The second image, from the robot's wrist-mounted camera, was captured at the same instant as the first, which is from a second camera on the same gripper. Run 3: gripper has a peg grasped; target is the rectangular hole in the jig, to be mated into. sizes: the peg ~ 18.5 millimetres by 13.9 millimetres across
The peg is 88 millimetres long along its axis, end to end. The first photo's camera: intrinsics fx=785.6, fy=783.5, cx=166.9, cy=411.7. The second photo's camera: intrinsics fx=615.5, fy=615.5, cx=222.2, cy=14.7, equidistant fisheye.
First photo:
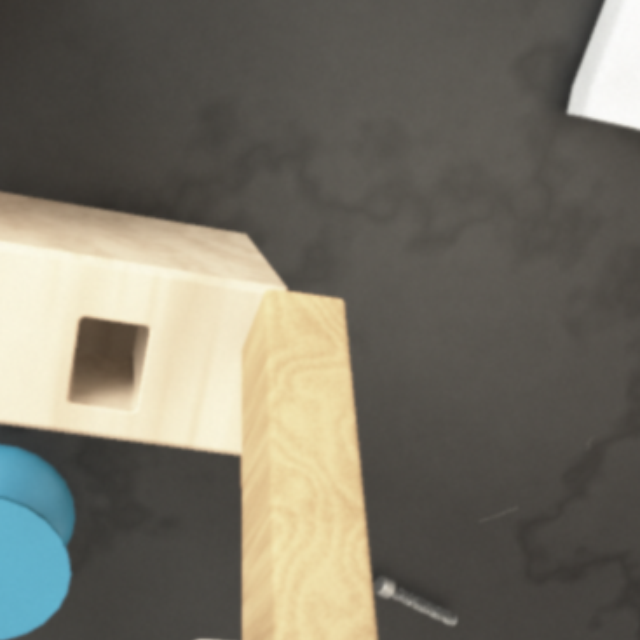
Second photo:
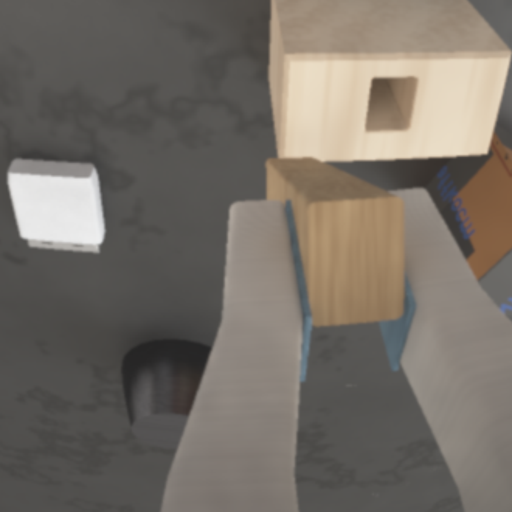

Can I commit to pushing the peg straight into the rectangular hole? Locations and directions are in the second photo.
Not yet. Tilt the peg's rear end 10° left and 32° away from the camera, pivoting on its leading end. Move the peg 33.9 mm right and 8.1 mm towards the camera. Then push it straight in.
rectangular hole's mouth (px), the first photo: [108, 366]
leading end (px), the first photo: [290, 328]
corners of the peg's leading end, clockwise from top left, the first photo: [266, 288], [346, 300], [311, 363], [239, 354]
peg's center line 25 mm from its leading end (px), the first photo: [296, 449]
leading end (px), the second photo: [291, 189]
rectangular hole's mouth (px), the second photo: [390, 105]
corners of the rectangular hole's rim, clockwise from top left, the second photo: [371, 77], [418, 76], [408, 130], [364, 132]
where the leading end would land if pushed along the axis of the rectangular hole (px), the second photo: [287, 156]
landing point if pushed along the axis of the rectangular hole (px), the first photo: [273, 303]
